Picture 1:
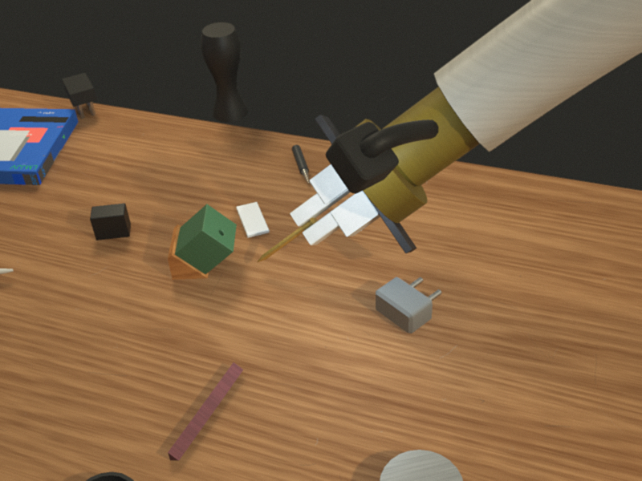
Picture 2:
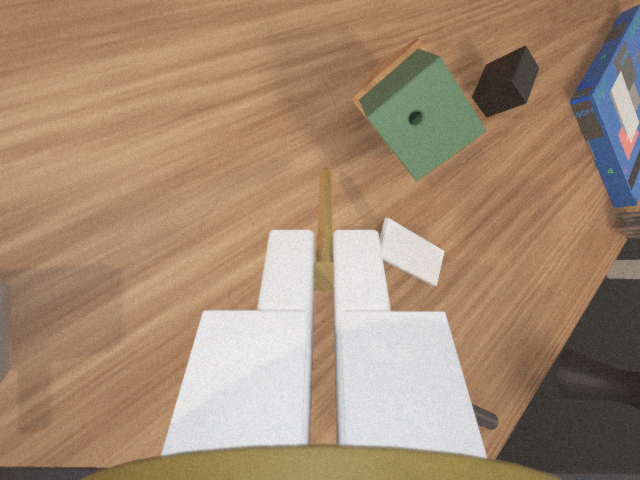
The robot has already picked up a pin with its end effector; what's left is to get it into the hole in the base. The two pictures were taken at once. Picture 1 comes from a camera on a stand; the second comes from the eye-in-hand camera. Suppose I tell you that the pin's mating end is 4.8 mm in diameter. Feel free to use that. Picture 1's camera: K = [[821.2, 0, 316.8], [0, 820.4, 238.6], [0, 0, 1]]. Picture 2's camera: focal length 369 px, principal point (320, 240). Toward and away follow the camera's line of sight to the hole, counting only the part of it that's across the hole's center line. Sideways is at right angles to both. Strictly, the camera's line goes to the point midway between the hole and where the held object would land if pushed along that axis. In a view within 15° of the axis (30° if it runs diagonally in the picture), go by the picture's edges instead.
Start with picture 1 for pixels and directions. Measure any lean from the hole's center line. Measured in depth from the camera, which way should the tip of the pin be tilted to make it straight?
Away from the camera

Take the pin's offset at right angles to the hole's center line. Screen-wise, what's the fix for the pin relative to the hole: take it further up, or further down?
Take it further up on the screen.

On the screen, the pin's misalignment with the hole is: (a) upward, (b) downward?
(b) downward

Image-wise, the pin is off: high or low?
Low

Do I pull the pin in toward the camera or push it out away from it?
Pull it in toward the camera, 10.0 mm.

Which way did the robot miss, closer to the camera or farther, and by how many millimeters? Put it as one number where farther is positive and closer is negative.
+10.0 mm

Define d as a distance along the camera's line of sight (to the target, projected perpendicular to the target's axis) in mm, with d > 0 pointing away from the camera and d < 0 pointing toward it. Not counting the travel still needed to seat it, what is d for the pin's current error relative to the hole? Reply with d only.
10.0
